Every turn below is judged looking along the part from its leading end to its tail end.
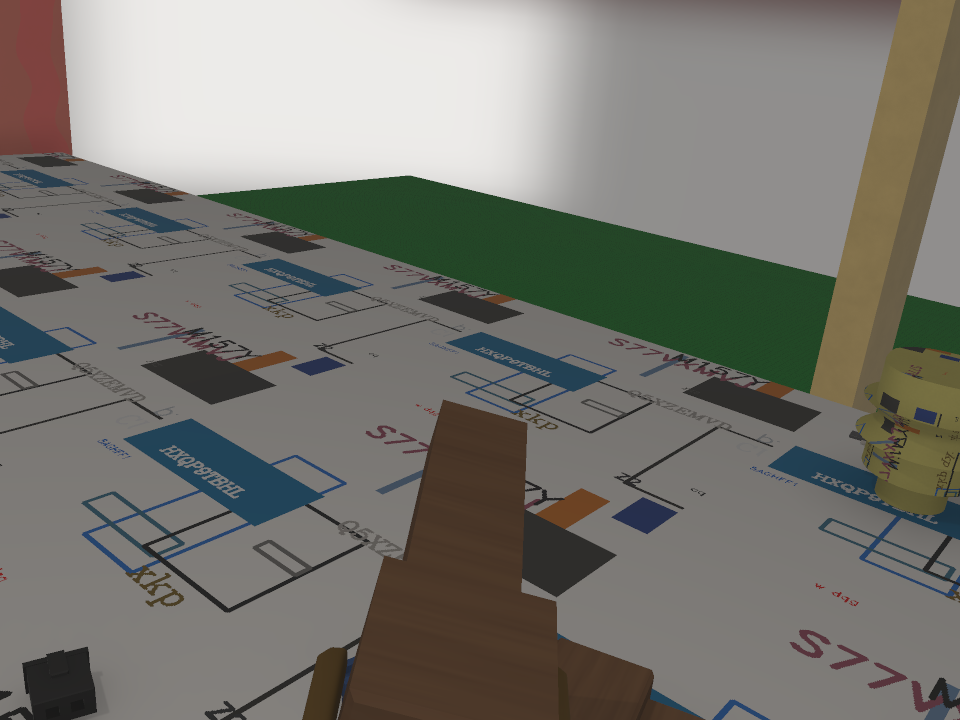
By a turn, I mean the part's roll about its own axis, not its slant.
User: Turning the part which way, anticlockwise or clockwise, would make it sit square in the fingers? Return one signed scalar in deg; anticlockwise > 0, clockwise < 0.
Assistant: -11

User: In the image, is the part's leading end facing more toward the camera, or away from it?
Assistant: Away
